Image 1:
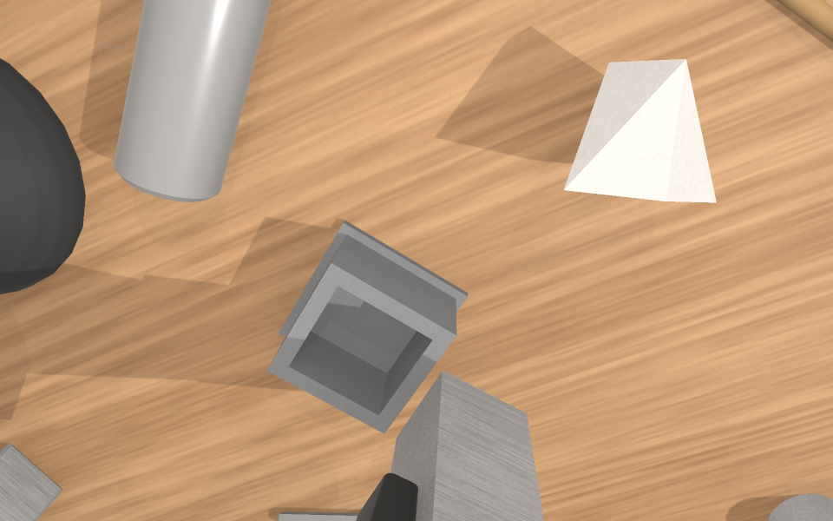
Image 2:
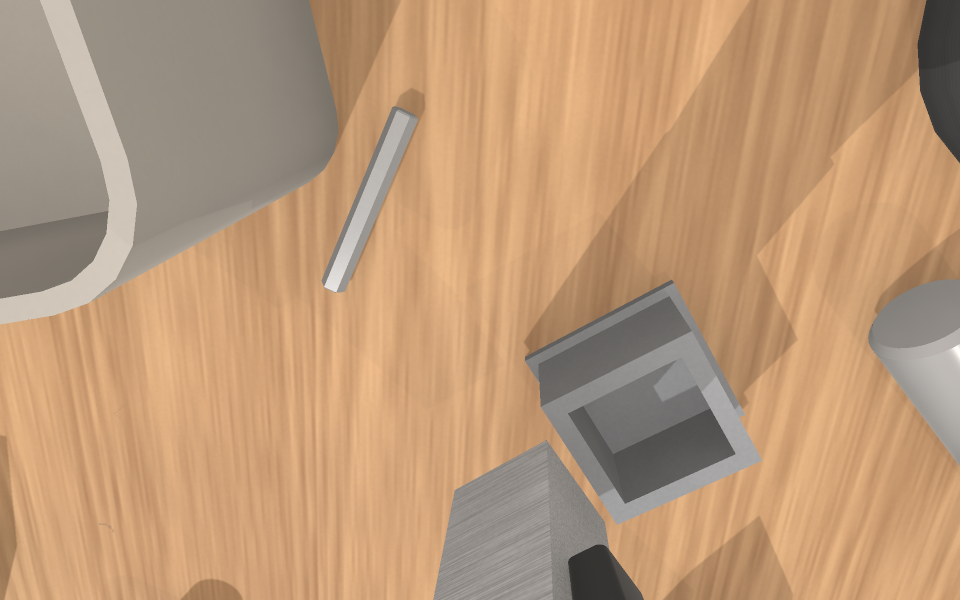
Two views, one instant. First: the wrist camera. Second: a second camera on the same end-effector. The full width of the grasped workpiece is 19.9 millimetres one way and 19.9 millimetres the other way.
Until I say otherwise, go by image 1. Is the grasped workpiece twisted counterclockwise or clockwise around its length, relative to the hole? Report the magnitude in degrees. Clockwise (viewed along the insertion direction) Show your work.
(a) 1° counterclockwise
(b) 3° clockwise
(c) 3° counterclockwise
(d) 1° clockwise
Across its tip, its midline runs from (422, 404) to (497, 441)
Matched to the hole, that would run from (423, 402) to (496, 443)
So it's rolled about 3° counterclockwise
Final answer: c
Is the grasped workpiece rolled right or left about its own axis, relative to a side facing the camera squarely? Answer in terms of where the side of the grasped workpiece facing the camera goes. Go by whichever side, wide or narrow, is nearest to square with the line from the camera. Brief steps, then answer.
Across its tip, its midline runs from (422, 404) to (497, 441)
Square to the camera, that would run from (417, 421) to (503, 424)
So it's rolled about 30° right
Final answer: Right
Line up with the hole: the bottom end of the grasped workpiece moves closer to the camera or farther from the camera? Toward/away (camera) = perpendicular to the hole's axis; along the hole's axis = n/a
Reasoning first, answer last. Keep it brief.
Image 1: tip at (460, 423), hole at (359, 353)
Image 2: tip at (529, 503), hole at (652, 433)
Let g be the gap along the axis, d the offset away from image 1's camera, and s the offset to the right in image 1
s ≈ 22.9 mm
In image 1 it looks 8.1 mm out along the axis: 0.52 g + 0.84 d - 0.15 s = 8.1
In image 2 it looks 5.5 mm out along the axis: 0.54 g - 0.69 d + 0.48 s = 5.5
Solving: g = 4.1 mm, d = 11.2 mm
Final answer: Closer
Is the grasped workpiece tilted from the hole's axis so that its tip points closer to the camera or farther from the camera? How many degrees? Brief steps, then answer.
If it were straight, the grasped workpiece would be seen about 37° from end-on
It's seen about 39° from end-on
Its back end leans 39 - 37 = 2° farther from the camera, so its tip points closer to the camera
Final answer: Closer, 2°
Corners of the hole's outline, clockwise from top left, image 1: (338, 285), (432, 340), (378, 415), (288, 366)
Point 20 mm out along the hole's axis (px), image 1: (342, 410)
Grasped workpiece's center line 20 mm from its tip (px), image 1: (459, 495)
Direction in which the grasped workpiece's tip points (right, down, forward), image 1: [0.08, -0.39, 0.92]
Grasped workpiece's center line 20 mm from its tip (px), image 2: (529, 579)
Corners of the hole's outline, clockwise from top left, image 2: (567, 413), (681, 357), (735, 454), (625, 503)
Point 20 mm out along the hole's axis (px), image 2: (676, 502)
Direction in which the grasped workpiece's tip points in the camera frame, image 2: [0.08, -0.31, 0.95]
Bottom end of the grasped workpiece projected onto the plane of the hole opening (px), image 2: (529, 489)
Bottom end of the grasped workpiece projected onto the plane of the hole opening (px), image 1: (460, 411)
